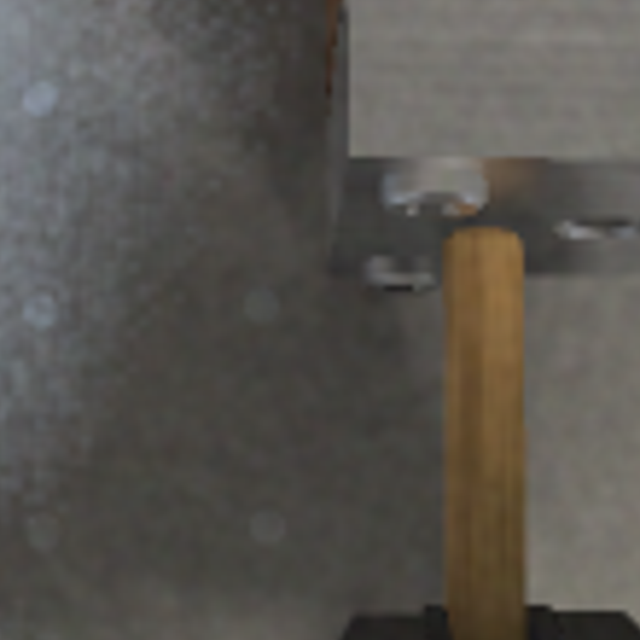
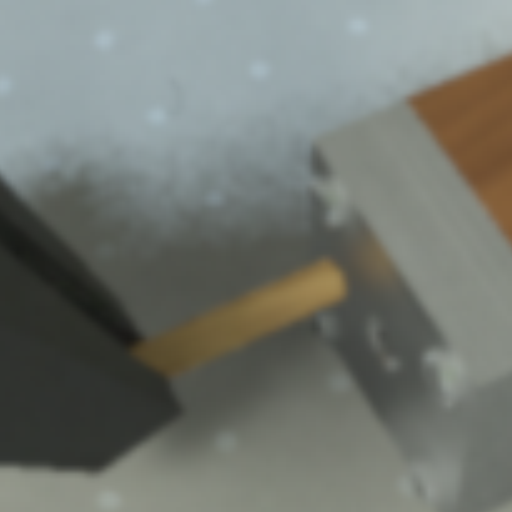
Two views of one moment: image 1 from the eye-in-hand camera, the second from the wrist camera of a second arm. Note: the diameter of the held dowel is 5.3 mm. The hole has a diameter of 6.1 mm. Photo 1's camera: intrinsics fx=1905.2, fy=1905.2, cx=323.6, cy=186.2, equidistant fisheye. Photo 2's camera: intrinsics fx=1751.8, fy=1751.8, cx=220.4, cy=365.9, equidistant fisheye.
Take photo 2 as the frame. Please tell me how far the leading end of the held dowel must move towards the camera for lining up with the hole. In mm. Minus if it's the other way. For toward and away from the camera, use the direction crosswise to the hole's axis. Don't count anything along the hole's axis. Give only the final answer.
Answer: +1

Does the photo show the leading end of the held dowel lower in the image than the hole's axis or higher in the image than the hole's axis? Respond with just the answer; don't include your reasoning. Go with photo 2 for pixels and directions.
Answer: higher

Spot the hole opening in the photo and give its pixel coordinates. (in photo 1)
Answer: x=606, y=228

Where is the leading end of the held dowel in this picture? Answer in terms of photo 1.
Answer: x=482, y=233

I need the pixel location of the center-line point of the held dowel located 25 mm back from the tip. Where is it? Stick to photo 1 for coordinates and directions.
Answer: x=486, y=608

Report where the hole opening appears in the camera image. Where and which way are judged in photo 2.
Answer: x=382, y=344

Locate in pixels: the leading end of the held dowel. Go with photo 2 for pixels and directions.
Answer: x=338, y=277

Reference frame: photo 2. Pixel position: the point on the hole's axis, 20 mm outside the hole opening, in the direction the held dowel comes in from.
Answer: x=237, y=412

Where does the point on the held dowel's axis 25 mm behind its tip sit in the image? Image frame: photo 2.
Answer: x=155, y=360

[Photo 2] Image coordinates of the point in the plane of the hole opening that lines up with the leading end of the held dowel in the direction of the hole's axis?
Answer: x=347, y=273

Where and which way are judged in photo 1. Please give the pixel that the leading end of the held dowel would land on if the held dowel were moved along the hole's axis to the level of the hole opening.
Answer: x=482, y=215

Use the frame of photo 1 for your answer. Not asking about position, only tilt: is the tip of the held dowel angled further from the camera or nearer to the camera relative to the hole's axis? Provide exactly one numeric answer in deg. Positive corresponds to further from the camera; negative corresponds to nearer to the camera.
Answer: 0
